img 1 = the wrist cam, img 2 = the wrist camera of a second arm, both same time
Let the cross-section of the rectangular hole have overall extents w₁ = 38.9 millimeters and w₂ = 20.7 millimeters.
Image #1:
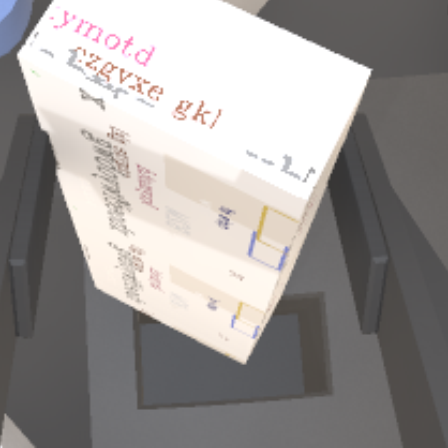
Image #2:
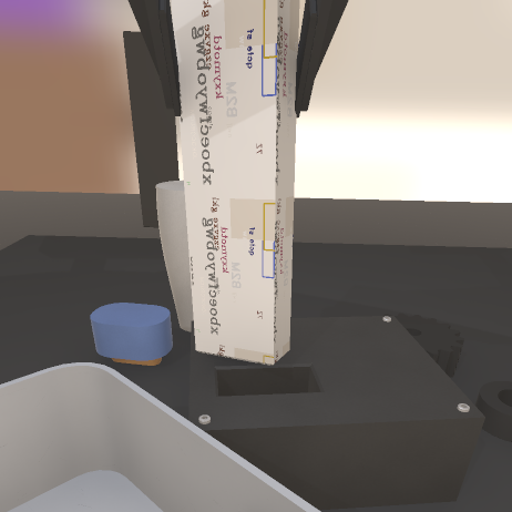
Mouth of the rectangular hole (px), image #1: (232, 351)
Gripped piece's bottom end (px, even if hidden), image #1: (188, 293)
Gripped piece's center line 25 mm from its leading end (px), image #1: (189, 266)
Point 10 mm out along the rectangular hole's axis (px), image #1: (235, 348)
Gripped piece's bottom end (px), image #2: (242, 352)
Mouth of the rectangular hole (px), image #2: (267, 378)
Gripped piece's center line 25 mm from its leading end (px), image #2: (241, 292)
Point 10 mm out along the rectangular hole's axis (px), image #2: (268, 356)
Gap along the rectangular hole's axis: 5 mm
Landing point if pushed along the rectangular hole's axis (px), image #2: (242, 364)
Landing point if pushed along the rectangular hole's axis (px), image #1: (187, 296)

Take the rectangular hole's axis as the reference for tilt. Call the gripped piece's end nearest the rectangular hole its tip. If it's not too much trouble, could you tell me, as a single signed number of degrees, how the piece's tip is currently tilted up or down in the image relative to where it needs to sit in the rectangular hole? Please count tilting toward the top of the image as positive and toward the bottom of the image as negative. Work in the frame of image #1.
-5°

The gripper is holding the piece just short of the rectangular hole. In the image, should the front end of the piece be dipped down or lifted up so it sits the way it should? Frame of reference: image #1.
up

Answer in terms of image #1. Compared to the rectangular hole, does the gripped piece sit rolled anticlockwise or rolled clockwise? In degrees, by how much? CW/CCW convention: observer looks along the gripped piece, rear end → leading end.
32° clockwise

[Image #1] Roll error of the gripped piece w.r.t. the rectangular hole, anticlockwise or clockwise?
Clockwise

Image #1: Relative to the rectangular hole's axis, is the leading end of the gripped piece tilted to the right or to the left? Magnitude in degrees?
1° right

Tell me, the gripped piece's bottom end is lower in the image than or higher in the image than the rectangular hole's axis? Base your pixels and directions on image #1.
Higher

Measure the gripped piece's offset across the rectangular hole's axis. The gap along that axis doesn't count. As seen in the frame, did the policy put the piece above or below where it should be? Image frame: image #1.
Above

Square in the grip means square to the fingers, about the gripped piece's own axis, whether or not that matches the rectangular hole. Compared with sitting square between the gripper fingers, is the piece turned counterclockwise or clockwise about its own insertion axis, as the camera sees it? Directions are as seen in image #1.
Clockwise
